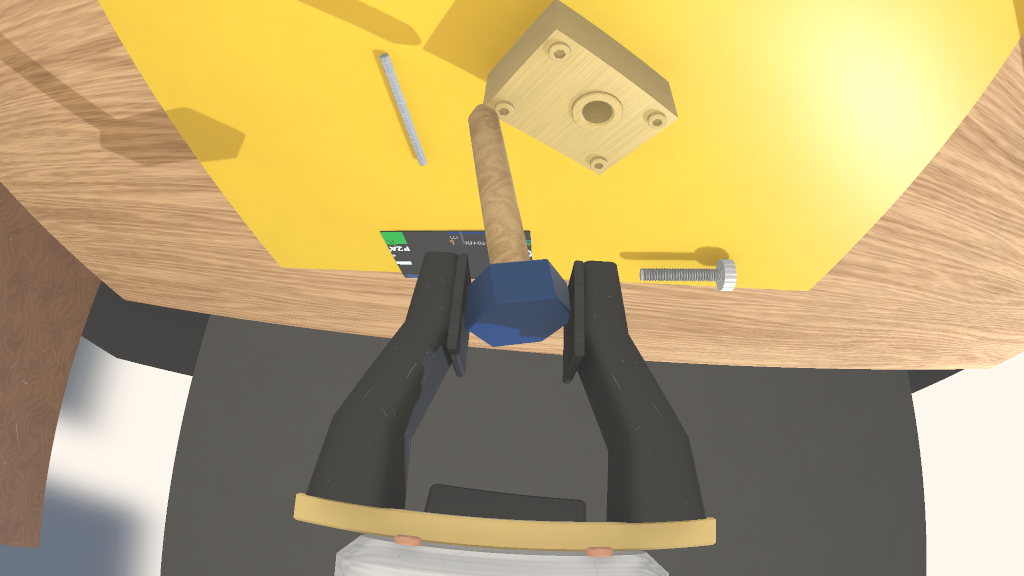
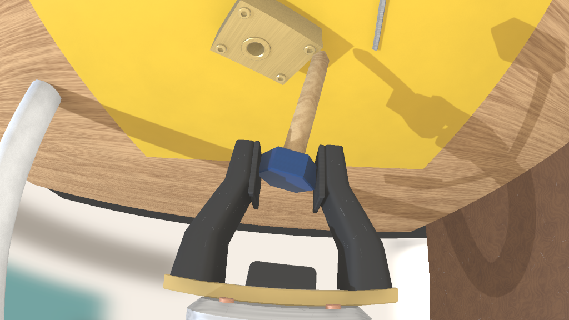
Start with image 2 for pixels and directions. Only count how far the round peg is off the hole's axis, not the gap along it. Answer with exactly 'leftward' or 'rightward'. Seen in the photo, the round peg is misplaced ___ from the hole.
rightward

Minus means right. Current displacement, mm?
-38.8 mm

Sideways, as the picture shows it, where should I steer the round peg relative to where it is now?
Further left

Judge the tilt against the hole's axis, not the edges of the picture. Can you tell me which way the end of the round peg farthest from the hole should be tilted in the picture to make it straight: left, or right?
Right

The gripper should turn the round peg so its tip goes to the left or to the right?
So the tip goes to the left.

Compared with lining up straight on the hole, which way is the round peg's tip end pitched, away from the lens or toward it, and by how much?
Toward the lens, 4°

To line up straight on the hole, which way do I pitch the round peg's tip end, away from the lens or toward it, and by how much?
Away from the lens, 4°

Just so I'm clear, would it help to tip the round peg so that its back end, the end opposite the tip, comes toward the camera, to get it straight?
Yes
